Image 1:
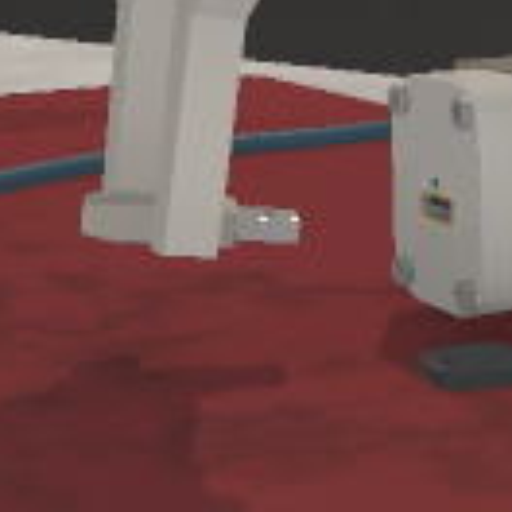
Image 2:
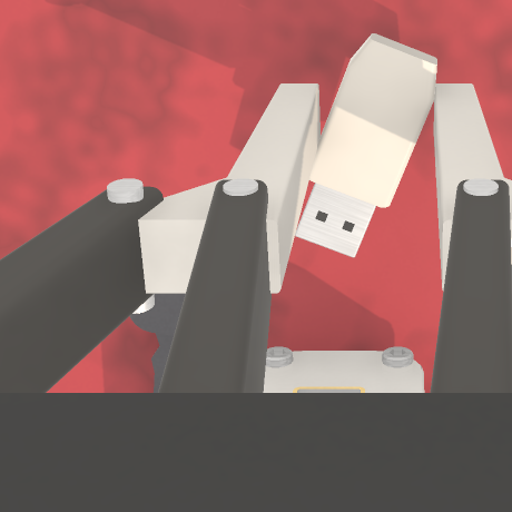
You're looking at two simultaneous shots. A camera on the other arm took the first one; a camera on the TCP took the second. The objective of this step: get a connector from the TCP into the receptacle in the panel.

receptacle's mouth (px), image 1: (436, 208)
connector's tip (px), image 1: (297, 226)
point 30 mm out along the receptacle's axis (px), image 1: (301, 226)
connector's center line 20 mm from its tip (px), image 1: (192, 219)
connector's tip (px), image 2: (325, 242)
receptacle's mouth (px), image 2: (328, 394)
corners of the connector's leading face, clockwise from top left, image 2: (297, 226), (356, 248), (354, 258), (294, 236)
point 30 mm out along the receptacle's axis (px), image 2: (325, 247)
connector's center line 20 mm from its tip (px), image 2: (363, 149)
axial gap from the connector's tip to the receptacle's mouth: 30.9 mm
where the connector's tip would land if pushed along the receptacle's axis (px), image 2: (328, 395)
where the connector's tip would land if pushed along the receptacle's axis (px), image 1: (436, 208)
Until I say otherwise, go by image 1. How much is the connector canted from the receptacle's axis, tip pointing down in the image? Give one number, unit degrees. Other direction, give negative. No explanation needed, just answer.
11
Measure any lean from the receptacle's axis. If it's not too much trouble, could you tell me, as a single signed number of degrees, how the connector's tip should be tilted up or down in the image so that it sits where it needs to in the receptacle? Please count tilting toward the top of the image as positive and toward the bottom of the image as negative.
+11°
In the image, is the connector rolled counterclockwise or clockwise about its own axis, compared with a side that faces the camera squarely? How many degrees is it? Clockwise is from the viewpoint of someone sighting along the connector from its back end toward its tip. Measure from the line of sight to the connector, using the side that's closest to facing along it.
Hard to tell from this view: somewhere between 29° clockwise and 0°. I'd look again from closer, or from another side.
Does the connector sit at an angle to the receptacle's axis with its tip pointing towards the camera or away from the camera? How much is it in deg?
20° towards
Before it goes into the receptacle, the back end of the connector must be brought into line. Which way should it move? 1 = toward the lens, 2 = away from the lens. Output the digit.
1
